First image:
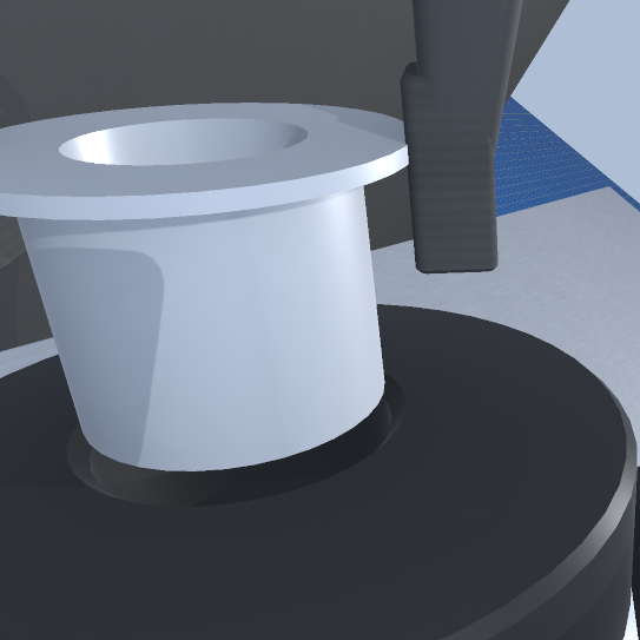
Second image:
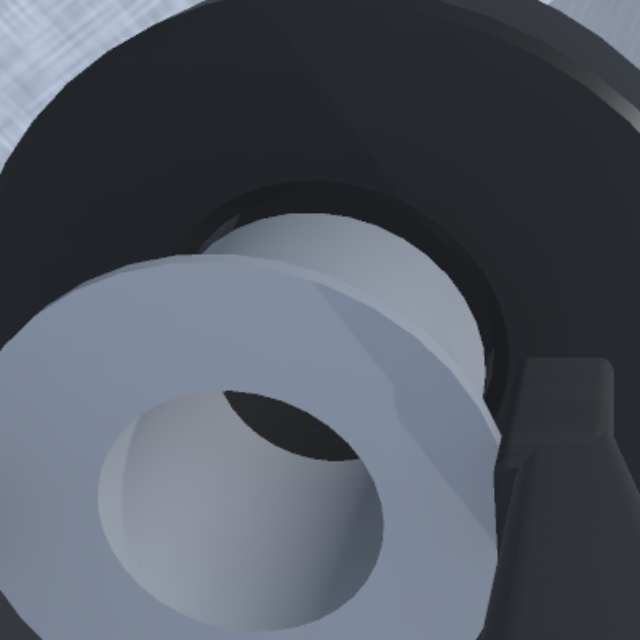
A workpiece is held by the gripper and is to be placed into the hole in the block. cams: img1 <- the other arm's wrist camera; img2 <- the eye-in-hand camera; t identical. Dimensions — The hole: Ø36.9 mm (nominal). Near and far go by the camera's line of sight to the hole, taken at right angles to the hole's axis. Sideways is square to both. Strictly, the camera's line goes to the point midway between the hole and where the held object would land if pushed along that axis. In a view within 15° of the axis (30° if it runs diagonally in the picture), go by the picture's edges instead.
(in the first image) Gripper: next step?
It's lined up and straight, so push it straight in.
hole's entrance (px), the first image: (244, 416)
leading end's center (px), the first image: (240, 395)
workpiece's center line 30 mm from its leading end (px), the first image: (191, 152)
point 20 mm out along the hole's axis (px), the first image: (214, 266)
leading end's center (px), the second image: (325, 364)
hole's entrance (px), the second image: (332, 350)
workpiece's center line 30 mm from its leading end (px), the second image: (246, 508)
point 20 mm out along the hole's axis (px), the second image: (284, 435)
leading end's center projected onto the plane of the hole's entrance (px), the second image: (332, 352)
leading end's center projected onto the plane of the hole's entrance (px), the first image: (244, 416)
